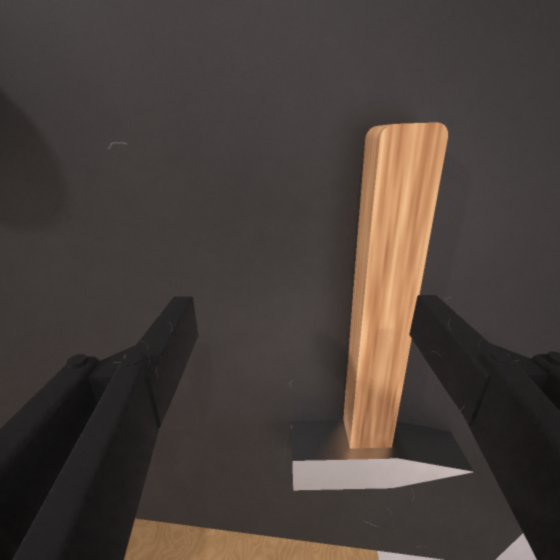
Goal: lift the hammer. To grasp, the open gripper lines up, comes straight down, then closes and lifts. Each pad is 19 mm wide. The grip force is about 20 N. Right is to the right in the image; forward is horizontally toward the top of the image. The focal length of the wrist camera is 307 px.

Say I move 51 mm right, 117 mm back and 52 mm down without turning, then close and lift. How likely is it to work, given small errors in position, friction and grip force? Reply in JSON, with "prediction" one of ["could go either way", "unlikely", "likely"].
{"prediction": "likely"}

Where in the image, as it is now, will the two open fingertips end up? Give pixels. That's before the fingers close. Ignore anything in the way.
(303, 417) and (426, 416)

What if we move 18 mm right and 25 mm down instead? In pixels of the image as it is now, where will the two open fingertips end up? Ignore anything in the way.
(245, 289) and (429, 288)

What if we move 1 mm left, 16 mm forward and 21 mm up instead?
(171, 310) and (445, 309)
